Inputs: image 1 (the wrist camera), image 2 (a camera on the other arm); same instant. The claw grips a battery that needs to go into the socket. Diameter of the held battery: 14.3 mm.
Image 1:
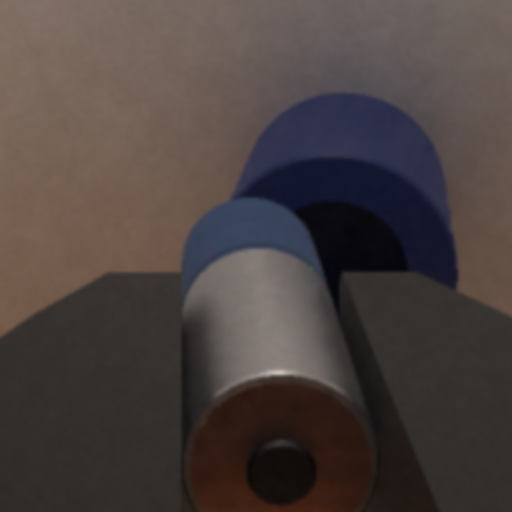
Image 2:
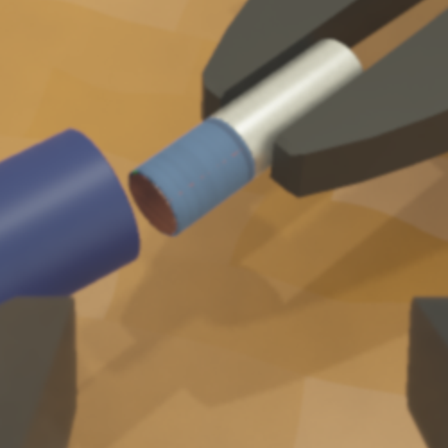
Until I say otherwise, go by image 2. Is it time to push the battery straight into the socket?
No. Tilt the battery's back end 7.2° toward the bottom of the picture and 4.2° to the near side, pivoting on its tip. Move the battery 5.8 mm toward the top of the picture and 7.1 mm to the far side. Then guide it straight in.
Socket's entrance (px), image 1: (332,273)
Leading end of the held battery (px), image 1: (248,261)
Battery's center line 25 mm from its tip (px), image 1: (261,343)
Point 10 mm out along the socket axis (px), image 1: (328,303)
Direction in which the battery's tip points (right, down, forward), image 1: [0.00, -0.23, 0.97]
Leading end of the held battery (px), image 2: (151,204)
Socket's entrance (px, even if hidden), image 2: (101,194)
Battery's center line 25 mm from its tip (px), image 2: (250,134)
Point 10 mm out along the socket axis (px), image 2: (147,171)
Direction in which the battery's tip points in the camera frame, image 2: [-0.74, 0.54, -0.40]
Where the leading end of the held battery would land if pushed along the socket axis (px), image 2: (127,218)
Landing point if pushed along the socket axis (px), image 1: (253,247)

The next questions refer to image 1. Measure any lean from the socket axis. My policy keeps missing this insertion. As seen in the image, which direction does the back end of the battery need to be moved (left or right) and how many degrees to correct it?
Left, 8.0 degrees

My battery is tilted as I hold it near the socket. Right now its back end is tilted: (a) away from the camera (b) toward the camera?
b

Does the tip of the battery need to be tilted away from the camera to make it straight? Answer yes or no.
no
